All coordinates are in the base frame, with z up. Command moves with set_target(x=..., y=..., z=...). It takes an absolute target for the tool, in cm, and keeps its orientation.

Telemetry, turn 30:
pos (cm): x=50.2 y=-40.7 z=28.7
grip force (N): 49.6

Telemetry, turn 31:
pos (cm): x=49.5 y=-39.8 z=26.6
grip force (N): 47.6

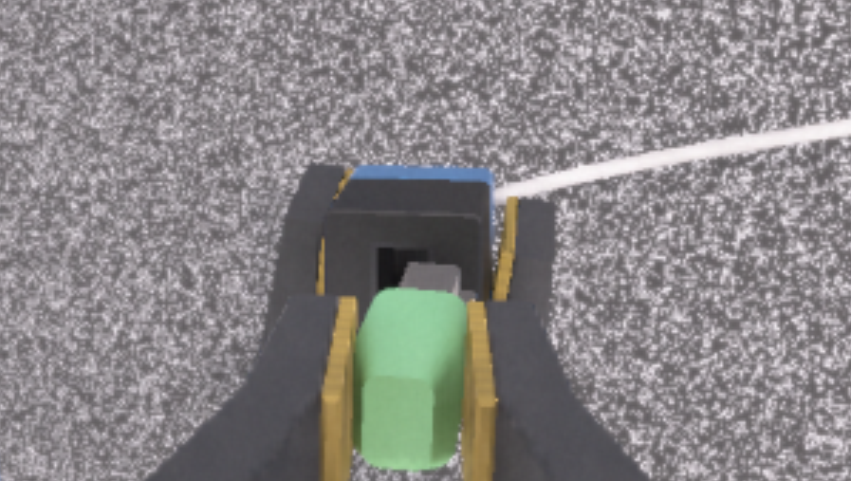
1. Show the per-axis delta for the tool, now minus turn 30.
x=-0.7 y=0.9 z=-2.1
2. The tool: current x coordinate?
49.5
